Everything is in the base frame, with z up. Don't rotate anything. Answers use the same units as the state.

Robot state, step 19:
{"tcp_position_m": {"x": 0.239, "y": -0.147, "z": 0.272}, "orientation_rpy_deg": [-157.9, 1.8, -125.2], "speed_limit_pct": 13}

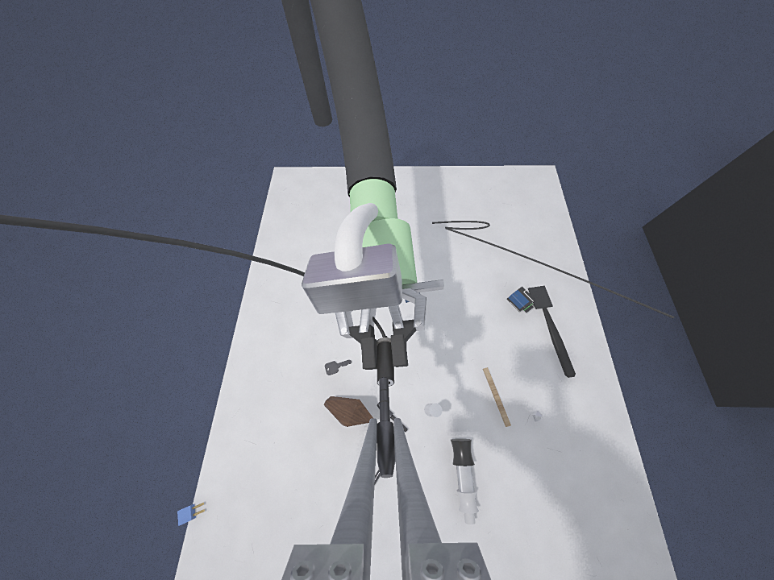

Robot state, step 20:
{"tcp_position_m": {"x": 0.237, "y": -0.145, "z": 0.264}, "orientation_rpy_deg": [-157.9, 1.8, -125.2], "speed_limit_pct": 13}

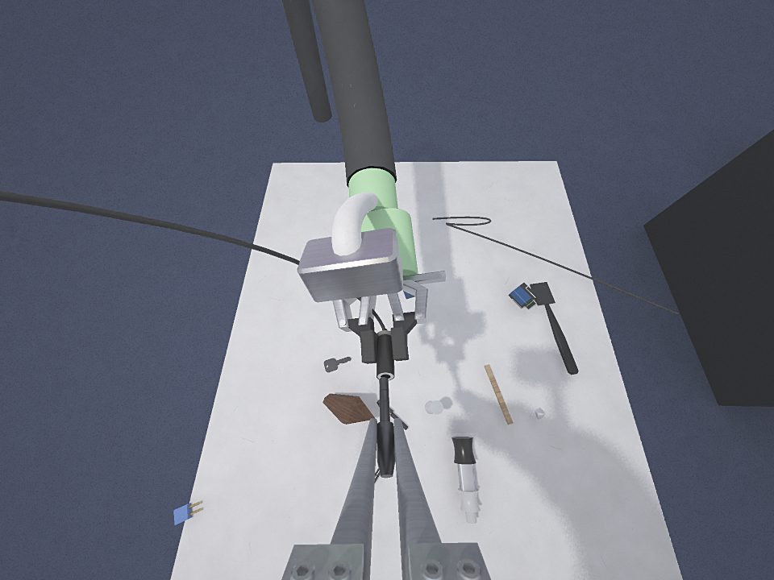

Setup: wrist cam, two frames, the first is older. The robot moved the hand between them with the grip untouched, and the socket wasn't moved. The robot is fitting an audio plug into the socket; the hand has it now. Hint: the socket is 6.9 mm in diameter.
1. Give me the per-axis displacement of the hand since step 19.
{"x": -0.002, "y": 0.002, "z": -0.008}
